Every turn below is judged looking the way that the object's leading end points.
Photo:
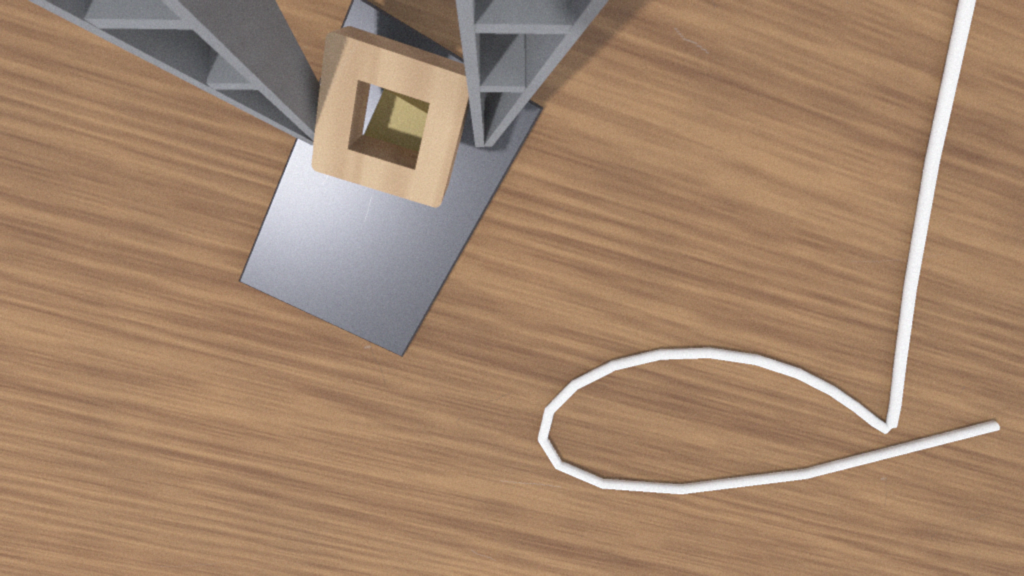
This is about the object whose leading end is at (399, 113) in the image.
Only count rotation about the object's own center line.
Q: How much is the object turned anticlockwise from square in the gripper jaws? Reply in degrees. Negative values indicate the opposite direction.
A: -16
